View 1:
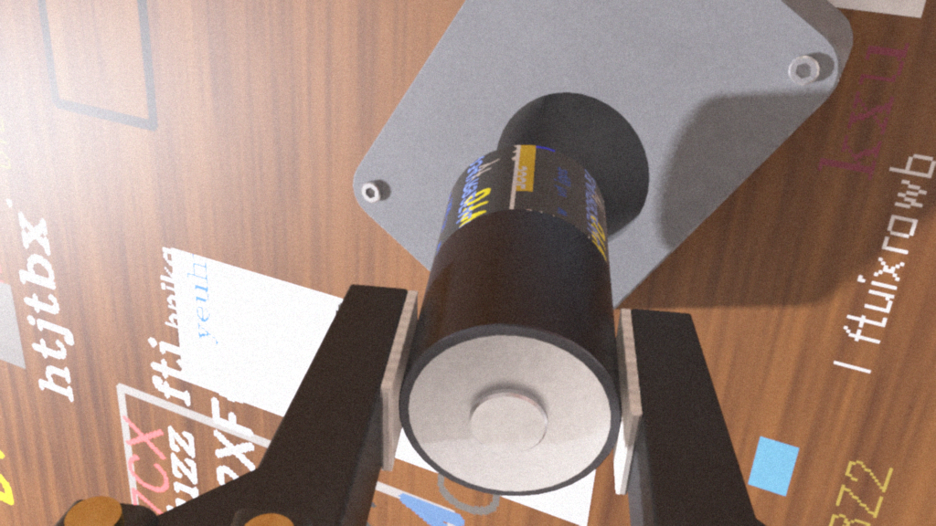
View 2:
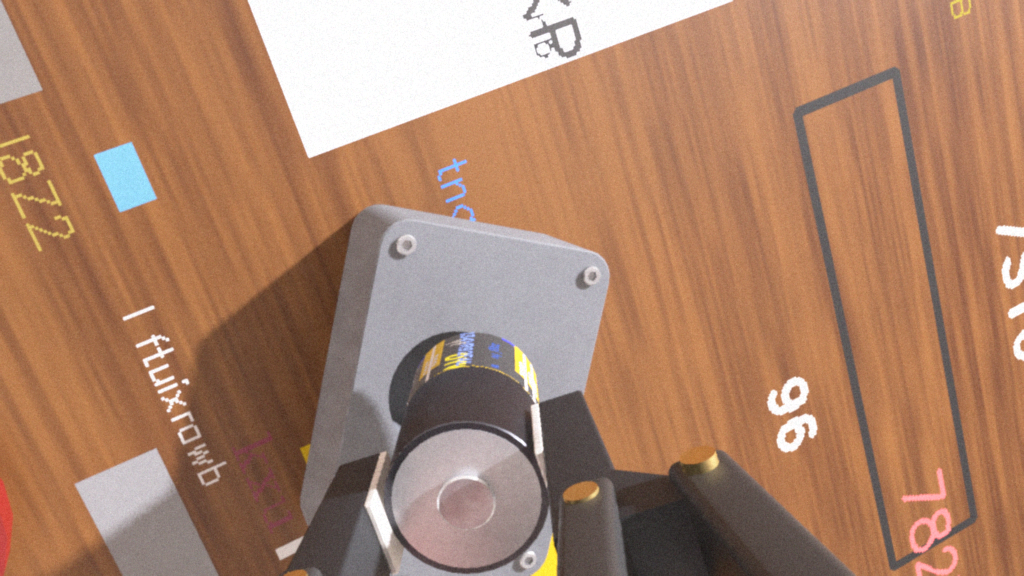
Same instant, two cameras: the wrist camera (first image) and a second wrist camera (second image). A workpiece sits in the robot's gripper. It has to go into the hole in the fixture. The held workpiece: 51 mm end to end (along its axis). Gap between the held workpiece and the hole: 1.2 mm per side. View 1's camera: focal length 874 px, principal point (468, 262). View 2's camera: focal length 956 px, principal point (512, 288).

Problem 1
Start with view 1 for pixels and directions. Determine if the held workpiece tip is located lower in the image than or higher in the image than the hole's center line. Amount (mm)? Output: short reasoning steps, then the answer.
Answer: Tip at (525, 217), hole at (569, 172)
Gap along the axis ≈ 14.0 mm
Pushed straight in, it lands at (555, 191)
Its miss has a component of 20.8 px toward the bottom of the picture
Scale that way ≈ 5.39 px/mm
Offset = 20.8 / 5.39 = 3.9 mm
=> 3.9 mm lower

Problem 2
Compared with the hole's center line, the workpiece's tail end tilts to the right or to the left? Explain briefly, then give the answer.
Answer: Tip at (525, 217)
50 mm back along its center line: (508, 417)
If it were straight, that would be at (366, 354)
The difference has a component of 132.8 px to the right
At about 7.87 px/mm, that's 132.8 / 7.87 = 16.9 mm
Its tail end leans asin(16.9 / 50) = 20° that way, so its tip points to the left
=> Right

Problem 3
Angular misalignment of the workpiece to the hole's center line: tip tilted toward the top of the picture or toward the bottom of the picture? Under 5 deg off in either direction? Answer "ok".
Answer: Up

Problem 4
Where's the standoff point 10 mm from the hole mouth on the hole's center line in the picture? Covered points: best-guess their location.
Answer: (549, 189)

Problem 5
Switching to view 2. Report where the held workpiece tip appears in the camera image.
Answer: (475, 392)

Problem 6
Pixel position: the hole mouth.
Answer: (451, 393)

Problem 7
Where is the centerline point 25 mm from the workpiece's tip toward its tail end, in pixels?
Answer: (471, 438)

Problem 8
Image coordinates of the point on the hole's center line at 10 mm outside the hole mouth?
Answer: (465, 407)

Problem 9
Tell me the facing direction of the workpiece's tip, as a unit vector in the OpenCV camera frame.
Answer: [-0.01, -0.23, 0.97]

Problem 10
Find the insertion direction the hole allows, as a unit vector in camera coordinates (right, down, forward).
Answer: [-0.37, -0.20, 0.91]

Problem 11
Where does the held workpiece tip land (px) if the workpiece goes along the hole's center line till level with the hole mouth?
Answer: (454, 373)

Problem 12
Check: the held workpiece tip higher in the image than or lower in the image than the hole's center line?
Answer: Higher

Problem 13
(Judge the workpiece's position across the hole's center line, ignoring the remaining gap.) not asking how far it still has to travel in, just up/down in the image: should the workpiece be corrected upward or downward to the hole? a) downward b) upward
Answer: a
